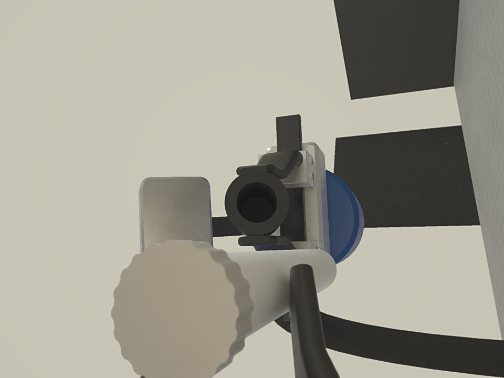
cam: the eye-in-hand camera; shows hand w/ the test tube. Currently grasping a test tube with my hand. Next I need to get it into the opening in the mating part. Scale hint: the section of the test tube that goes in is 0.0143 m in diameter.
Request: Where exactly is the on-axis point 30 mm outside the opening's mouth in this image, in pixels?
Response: [256, 191]
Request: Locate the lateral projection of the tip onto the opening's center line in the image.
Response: [256, 199]
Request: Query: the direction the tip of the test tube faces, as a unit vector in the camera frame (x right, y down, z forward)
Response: [0.34, 0.14, 0.93]
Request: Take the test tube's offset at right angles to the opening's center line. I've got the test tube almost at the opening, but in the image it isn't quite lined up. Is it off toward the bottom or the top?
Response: bottom
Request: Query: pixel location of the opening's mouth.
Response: [256, 202]
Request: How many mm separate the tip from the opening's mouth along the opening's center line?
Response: Unclear from nearly end-on: about 6 to 22 mm. A look from the side would help.
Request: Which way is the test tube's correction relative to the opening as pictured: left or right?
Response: Left
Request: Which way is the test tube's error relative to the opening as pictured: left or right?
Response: Right
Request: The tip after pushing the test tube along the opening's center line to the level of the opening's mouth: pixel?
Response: [313, 268]
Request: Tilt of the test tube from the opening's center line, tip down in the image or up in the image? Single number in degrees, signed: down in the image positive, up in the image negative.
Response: -1
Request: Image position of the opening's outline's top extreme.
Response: [256, 182]
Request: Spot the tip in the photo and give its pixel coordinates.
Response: [316, 269]
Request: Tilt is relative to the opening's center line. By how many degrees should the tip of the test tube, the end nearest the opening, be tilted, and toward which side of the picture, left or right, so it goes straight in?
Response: 18° to the left
